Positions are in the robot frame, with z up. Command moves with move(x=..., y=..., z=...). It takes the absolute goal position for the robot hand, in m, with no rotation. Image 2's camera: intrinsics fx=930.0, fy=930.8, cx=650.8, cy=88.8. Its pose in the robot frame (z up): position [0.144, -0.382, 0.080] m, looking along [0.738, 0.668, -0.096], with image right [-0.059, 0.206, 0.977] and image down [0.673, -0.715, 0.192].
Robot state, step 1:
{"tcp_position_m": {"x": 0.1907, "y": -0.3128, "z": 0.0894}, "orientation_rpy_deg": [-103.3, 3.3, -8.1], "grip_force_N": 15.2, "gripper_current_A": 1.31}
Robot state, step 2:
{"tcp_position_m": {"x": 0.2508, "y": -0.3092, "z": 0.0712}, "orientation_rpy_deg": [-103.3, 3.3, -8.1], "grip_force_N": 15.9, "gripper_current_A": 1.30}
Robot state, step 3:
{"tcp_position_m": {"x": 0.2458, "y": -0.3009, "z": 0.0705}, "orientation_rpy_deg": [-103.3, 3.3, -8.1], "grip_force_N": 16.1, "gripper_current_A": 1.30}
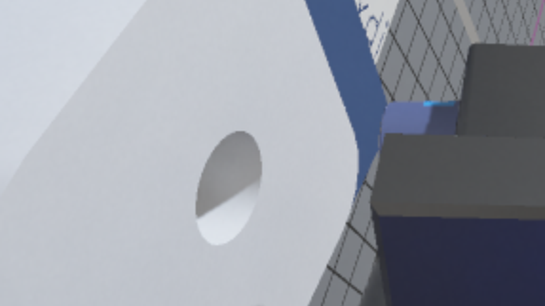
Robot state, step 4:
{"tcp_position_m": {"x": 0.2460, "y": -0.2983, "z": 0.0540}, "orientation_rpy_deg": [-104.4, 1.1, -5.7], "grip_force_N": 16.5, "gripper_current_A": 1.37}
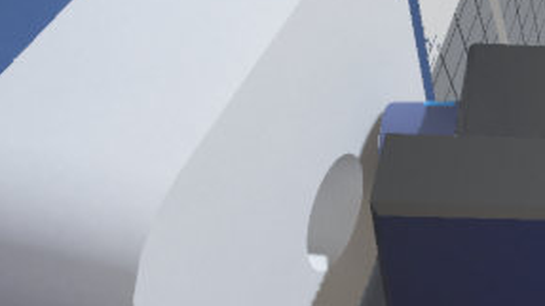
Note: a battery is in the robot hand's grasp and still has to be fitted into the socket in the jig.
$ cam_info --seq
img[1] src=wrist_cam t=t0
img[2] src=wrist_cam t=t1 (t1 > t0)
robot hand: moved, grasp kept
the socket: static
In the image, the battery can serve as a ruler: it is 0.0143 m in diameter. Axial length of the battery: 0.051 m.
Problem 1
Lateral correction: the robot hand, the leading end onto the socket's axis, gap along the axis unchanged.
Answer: move(x=0.2441, y=-0.3099, z=0.0540)
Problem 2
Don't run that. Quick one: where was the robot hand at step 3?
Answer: {"x": 0.2458, "y": -0.3009, "z": 0.0705}
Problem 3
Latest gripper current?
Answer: 1.37 A
